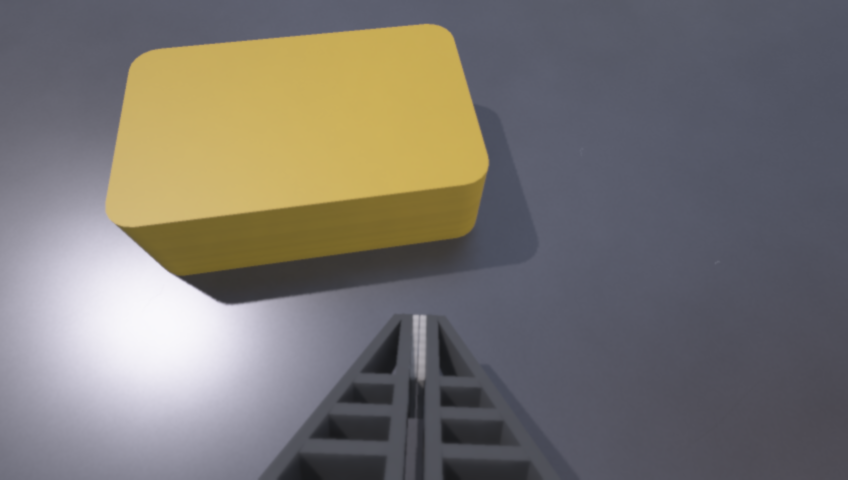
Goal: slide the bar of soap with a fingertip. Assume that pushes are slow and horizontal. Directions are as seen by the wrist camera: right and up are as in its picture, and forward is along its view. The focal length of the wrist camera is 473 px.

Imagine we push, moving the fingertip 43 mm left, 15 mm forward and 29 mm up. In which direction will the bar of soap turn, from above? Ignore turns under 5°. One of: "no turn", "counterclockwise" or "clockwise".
clockwise

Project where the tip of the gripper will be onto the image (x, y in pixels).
(250, 208)

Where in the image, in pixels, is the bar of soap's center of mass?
(309, 144)

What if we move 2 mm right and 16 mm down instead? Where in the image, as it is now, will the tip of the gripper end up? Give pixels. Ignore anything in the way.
(429, 406)

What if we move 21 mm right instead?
(514, 333)

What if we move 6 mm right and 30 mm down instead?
(445, 466)
